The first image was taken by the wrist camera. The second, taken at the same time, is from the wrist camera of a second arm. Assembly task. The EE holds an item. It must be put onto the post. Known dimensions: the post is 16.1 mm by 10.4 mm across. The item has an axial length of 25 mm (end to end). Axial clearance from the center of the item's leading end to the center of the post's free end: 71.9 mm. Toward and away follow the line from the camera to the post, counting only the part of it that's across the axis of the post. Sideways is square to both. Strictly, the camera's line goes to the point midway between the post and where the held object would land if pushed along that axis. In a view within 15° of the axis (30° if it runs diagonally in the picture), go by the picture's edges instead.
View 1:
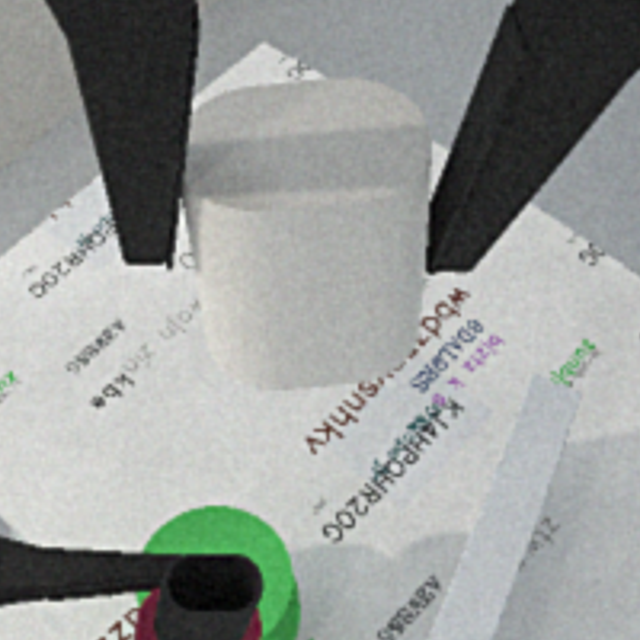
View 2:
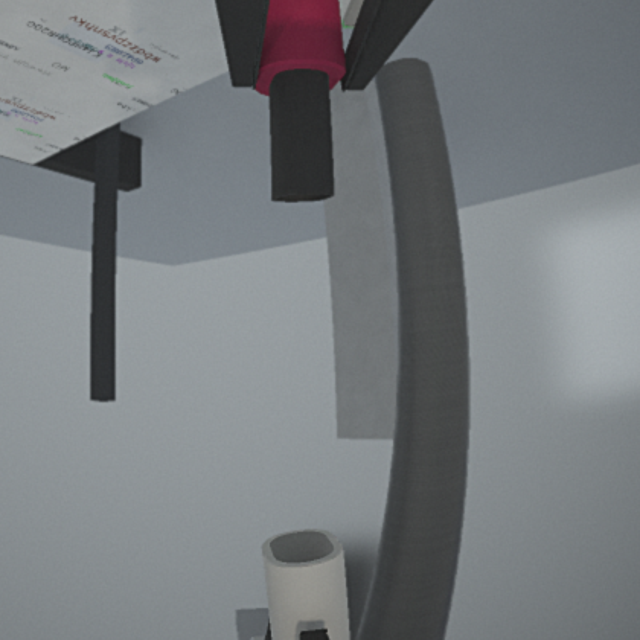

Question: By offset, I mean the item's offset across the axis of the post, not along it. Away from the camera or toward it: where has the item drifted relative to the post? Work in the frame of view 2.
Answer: Away from it

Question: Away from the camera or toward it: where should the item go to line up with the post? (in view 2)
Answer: Toward it

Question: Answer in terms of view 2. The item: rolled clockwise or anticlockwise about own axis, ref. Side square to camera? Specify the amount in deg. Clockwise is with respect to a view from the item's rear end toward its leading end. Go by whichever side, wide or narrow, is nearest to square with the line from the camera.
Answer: Clockwise, 8°

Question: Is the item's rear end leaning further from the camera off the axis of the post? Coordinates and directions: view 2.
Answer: No

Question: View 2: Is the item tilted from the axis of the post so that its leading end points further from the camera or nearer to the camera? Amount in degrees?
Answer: Further, 10°

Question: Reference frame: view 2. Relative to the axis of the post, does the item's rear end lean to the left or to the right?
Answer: Right
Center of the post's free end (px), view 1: (213, 583)
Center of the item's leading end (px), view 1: (312, 324)
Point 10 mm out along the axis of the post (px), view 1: (220, 561)
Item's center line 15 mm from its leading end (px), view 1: (307, 221)
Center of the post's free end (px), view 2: (301, 198)
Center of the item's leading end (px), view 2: (300, 546)
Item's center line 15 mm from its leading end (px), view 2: (306, 604)
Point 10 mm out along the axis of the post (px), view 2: (302, 252)
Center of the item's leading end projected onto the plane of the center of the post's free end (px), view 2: (309, 199)
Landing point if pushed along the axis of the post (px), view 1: (228, 572)
